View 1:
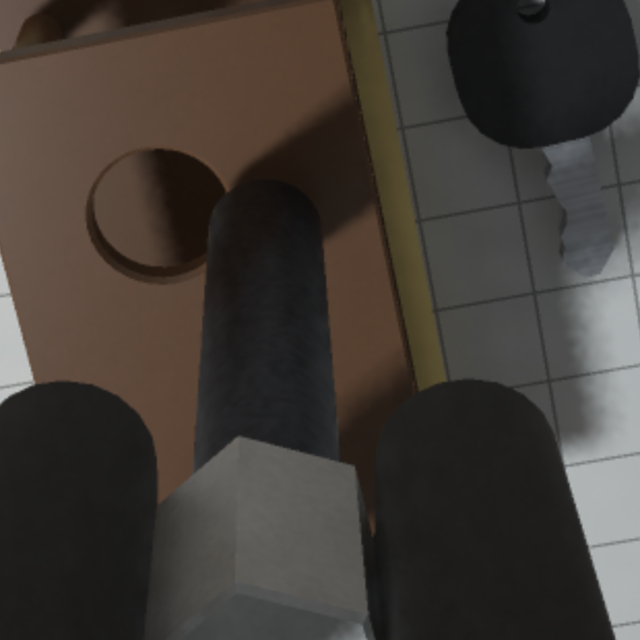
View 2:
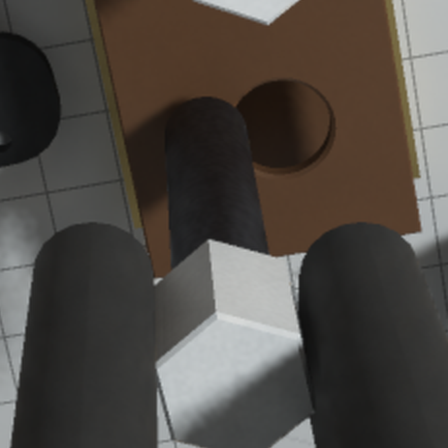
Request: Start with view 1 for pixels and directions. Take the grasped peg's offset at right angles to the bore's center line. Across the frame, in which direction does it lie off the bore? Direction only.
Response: right
